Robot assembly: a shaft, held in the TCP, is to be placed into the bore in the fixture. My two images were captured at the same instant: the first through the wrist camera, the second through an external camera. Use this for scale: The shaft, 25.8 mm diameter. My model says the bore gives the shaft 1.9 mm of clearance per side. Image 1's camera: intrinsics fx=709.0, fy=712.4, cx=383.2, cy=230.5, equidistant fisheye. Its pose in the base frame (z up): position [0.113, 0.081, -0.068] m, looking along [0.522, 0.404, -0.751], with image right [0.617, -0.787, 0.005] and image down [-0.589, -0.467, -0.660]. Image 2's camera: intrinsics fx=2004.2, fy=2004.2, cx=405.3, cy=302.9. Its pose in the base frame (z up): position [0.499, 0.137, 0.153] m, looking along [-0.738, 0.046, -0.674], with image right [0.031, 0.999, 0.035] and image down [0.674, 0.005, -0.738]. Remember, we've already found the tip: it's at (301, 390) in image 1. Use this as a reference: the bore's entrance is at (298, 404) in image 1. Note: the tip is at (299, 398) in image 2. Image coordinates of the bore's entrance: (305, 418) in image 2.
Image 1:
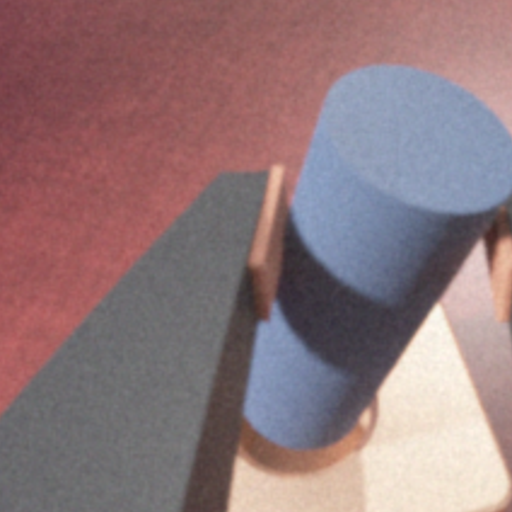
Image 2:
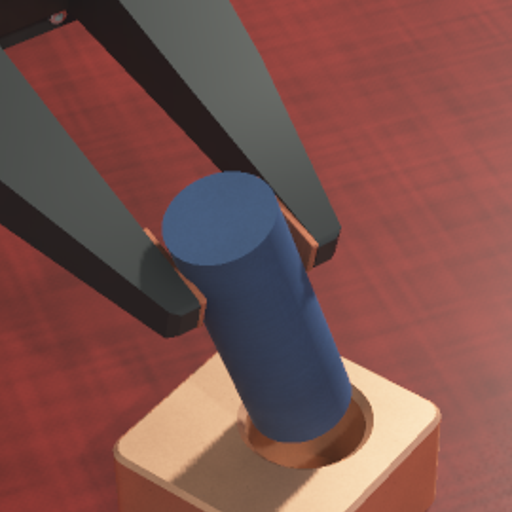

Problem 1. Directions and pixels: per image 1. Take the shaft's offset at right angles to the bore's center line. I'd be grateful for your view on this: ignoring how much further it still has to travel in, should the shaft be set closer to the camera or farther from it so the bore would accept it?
farther
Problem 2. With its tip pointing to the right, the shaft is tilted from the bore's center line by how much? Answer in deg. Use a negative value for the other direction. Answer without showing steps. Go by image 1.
-17
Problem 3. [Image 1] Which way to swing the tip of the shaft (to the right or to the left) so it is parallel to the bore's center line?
Right
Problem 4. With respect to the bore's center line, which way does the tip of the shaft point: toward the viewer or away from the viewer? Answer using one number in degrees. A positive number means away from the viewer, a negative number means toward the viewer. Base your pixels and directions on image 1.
5
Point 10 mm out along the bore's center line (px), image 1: (294, 381)
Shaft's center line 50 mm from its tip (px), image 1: (376, 233)
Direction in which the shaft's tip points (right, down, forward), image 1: [-0.30, 0.62, 0.72]
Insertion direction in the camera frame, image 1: [-0.01, 0.66, 0.75]
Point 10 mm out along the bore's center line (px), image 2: (305, 389)
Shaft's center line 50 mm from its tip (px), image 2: (244, 274)
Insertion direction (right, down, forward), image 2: [-0.03, 0.74, 0.67]
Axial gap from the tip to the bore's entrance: 7.5 mm
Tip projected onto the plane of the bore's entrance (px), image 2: (299, 419)
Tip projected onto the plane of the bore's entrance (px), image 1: (304, 407)
